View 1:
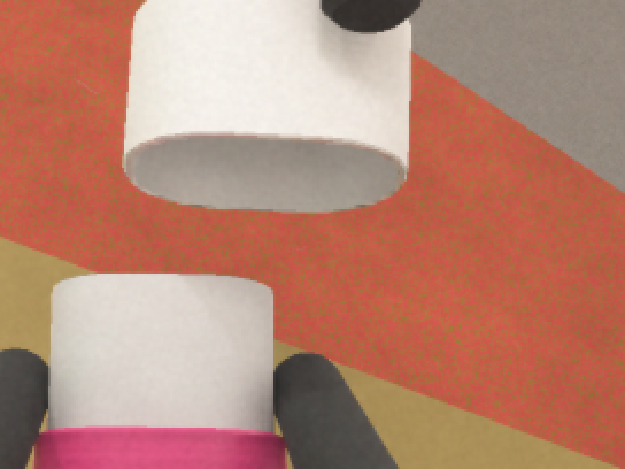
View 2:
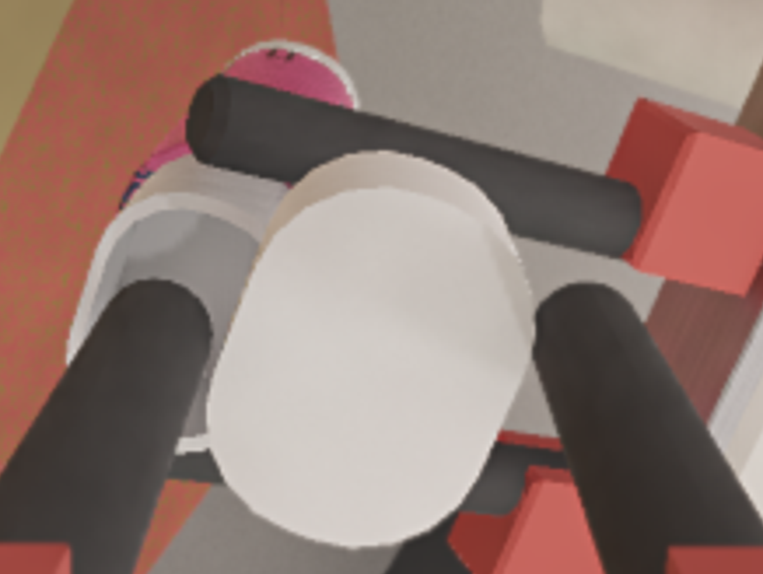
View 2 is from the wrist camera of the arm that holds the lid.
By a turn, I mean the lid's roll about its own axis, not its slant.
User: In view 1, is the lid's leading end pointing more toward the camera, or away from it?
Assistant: Toward

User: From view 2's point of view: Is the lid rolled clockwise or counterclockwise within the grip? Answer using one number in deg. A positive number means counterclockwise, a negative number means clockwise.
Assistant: -22

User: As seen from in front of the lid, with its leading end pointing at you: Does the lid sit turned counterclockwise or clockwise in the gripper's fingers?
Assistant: Counterclockwise

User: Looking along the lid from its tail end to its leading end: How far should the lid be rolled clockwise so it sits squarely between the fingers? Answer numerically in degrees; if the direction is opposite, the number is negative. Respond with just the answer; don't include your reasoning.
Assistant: -22

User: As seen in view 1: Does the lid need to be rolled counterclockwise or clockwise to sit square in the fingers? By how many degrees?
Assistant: Clockwise, 22 deg
